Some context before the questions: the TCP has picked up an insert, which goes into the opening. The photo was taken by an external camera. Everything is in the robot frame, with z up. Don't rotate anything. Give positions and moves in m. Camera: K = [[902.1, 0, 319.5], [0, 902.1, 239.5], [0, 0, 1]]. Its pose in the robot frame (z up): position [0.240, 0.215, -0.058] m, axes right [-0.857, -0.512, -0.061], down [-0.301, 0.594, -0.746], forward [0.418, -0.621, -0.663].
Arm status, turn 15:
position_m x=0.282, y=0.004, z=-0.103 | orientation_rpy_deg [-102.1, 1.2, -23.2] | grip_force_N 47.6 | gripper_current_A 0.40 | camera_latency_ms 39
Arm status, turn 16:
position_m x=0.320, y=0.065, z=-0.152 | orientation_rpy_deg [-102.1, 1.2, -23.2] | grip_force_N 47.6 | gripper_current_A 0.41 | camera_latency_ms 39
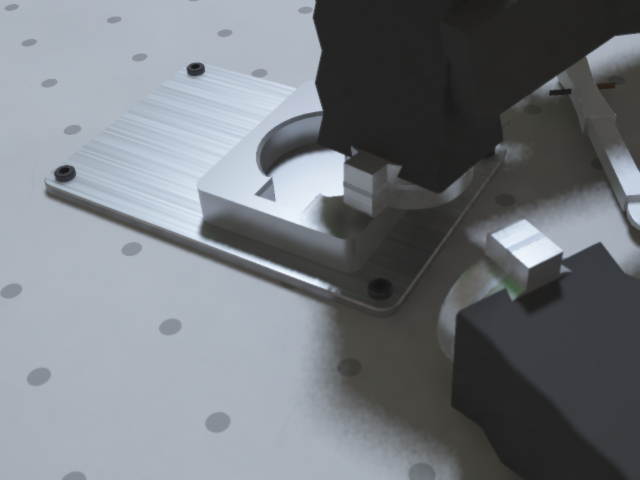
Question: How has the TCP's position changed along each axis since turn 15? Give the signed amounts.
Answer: x=0.038, y=0.061, z=-0.049
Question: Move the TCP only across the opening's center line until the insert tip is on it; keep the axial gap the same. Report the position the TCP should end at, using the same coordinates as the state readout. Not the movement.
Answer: x=0.343, y=0.064, z=-0.152
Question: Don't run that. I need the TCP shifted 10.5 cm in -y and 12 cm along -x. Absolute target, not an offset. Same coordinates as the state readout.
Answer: x=0.200, y=-0.040, z=-0.152
